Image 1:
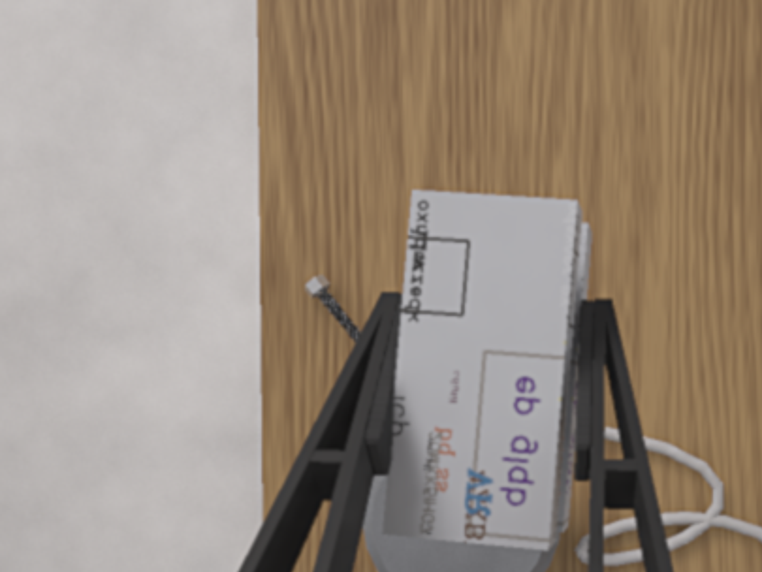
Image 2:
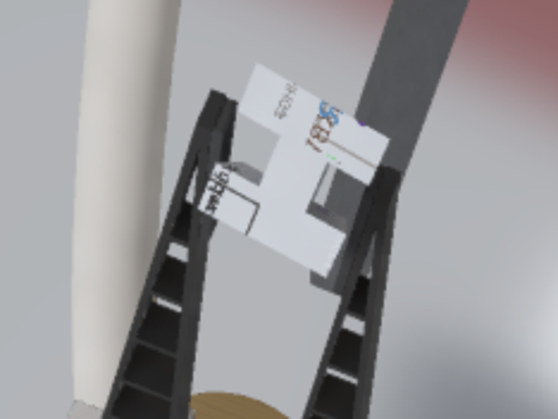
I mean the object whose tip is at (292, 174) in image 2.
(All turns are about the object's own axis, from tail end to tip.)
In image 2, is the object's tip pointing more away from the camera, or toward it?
Toward
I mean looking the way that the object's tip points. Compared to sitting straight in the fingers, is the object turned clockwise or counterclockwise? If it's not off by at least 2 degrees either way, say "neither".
Counterclockwise
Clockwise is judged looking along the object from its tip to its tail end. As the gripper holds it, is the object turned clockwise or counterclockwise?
Clockwise
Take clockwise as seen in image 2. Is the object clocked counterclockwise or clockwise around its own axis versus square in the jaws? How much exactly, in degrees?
Clockwise, 6 degrees
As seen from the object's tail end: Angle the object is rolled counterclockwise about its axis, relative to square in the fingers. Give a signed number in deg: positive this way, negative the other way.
6
